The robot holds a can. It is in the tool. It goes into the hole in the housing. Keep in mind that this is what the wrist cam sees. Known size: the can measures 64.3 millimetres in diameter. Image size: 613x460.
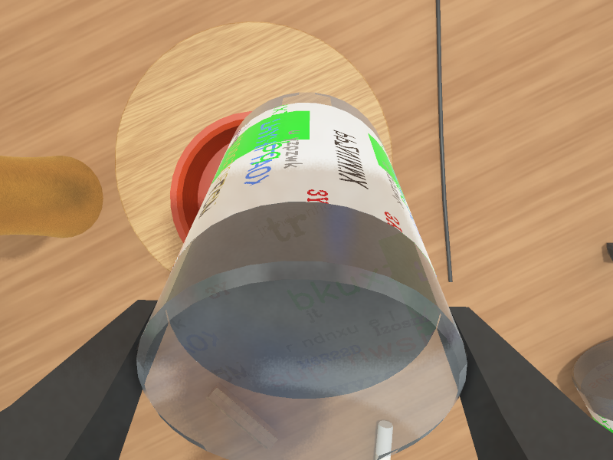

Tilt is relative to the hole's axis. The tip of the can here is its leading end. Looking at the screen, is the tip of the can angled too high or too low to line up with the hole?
Too high
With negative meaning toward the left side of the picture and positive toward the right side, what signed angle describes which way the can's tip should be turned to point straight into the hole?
-2°
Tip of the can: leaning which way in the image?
Right
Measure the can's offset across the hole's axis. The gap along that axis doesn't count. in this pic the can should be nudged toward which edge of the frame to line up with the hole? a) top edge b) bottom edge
b
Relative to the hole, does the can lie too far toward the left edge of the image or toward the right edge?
It lies too far toward the right edge.
